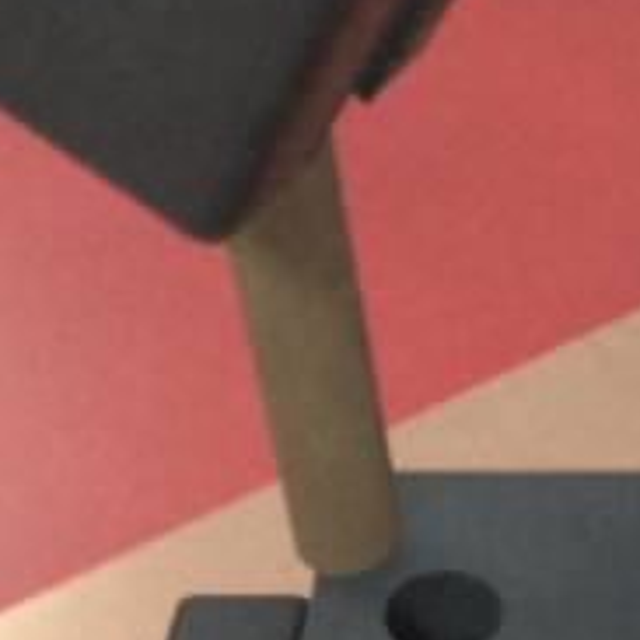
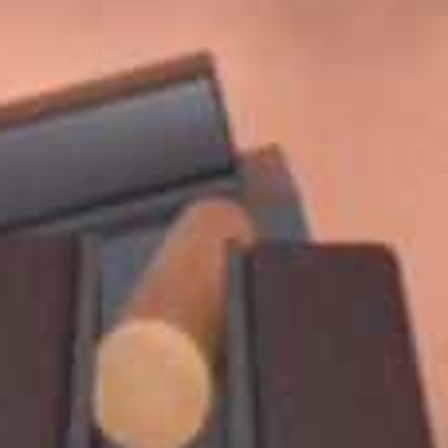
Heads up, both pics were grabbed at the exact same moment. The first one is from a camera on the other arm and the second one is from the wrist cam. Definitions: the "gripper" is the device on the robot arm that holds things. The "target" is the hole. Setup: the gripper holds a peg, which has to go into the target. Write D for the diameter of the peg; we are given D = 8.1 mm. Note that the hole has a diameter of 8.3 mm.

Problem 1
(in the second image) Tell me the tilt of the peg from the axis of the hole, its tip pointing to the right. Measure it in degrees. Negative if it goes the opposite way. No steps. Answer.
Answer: 7

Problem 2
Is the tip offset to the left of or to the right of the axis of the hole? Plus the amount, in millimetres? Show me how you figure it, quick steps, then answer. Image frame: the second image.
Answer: Tip at [214, 241], hole at [169, 331]
Gap along the axis ≈ 1.3 mm
Pushed straight in, it lands at [214, 237]
Its miss has a component of 51.4 px to the right
Scale that way ≈ 10.08 px/mm
Offset = 51.4 / 10.08 = 5.1 mm
So: 5.1 mm right

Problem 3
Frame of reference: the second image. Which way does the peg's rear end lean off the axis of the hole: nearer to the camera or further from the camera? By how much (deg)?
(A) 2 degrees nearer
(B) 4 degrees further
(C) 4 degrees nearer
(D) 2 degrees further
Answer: C

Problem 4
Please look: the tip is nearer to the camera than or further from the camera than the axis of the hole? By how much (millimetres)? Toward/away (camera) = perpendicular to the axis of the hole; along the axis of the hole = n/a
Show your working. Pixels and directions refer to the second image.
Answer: The second image: tip at [214, 241], hole at [169, 331]
The first image: tip at [349, 533], hole at [443, 612]
Let g be the gap along the axis, d the offset away from the second image's camera, and s the offset to the right in the second image
s ≈ 5.1 mm
In the second image it looks -8.0 mm out along the axis: 0.29 g + 0.95 d - 0.05 s = -8.0
In the first image it looks 5.8 mm out along the axis: 0.73 g - 0.17 d + 0.66 s = 5.8
Solving: g = 1.3 mm, d = -8.6 mm
So: 8.6 mm nearer
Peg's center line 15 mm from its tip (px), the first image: [316, 372]
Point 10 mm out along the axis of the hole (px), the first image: [441, 494]
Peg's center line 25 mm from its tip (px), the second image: [188, 298]
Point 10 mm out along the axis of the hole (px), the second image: [169, 366]
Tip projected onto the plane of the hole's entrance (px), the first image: [349, 547]

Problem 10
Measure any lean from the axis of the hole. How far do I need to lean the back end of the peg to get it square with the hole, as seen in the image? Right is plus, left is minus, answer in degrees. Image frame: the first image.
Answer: 6°

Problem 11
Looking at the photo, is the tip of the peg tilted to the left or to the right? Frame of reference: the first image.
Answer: To the right.

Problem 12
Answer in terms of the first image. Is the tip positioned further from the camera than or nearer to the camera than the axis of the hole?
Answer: Further

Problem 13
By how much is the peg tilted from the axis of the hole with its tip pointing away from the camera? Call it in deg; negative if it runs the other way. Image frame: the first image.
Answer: 5

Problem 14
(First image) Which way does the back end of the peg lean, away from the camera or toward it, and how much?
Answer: Toward the camera, 5 degrees.
